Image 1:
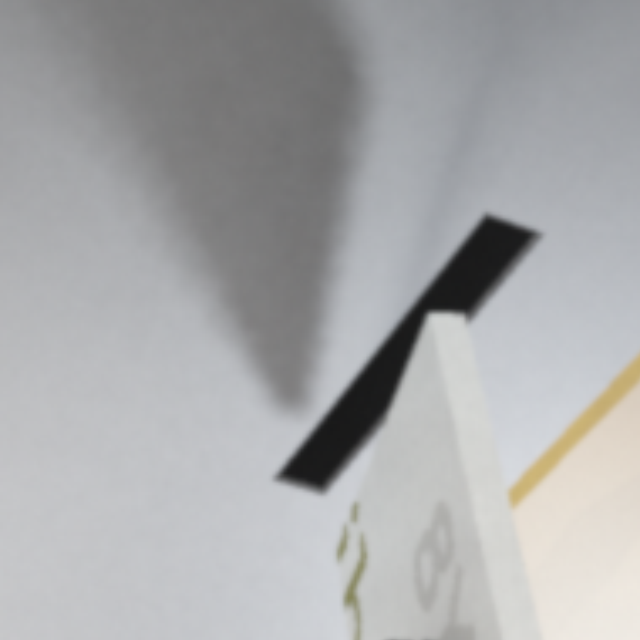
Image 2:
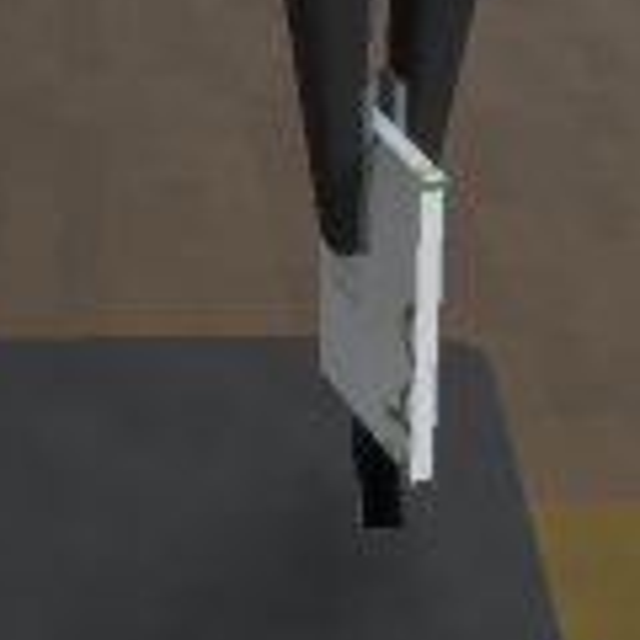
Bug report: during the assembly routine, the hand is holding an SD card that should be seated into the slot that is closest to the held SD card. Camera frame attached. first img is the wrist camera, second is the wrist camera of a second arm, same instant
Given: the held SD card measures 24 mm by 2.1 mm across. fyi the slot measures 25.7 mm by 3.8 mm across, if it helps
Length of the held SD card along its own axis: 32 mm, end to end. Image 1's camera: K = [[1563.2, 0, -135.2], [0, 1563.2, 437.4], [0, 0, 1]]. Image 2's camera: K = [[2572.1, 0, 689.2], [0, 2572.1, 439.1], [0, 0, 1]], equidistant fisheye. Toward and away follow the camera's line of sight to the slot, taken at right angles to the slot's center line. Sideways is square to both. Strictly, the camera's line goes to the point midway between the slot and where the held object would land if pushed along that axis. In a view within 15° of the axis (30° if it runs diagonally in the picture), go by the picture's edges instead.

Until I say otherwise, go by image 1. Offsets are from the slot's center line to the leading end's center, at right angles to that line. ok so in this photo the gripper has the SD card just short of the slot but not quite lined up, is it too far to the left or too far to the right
too far to the left
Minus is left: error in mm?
-1.6 mm
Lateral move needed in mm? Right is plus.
1.6 mm
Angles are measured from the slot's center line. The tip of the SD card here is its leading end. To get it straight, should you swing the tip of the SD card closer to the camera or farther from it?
farther
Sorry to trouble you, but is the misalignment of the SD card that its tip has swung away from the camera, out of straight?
No
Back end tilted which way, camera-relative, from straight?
Away from the camera.
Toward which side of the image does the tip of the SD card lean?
Right
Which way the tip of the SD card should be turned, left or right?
It should be turned to the left.
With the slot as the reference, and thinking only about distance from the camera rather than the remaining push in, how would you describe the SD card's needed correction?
Closer to the camera
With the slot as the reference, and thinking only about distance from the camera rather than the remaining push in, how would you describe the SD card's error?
Further from the camera than the target
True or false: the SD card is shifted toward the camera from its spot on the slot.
False
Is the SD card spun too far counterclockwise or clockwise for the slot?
Counterclockwise
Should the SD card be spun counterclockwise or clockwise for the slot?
Clockwise
